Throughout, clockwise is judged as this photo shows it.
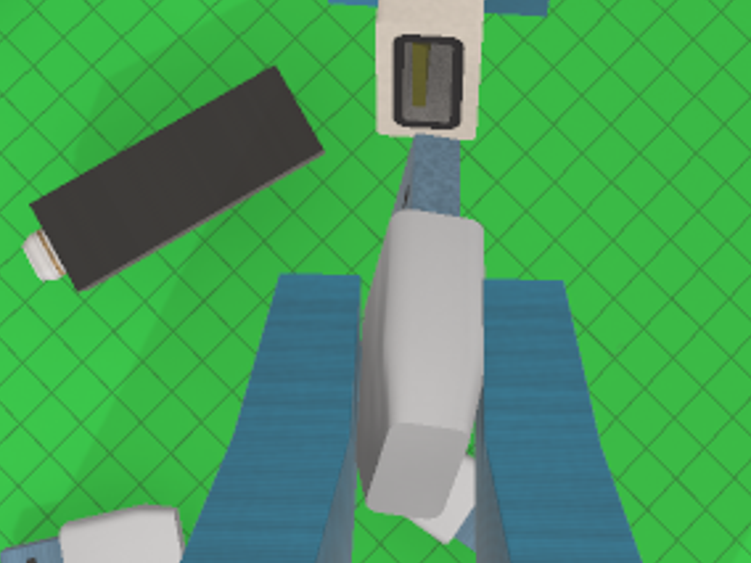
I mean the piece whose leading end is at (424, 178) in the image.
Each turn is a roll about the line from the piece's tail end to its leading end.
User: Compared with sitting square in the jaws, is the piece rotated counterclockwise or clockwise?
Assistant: clockwise

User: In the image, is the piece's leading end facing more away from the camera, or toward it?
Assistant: away
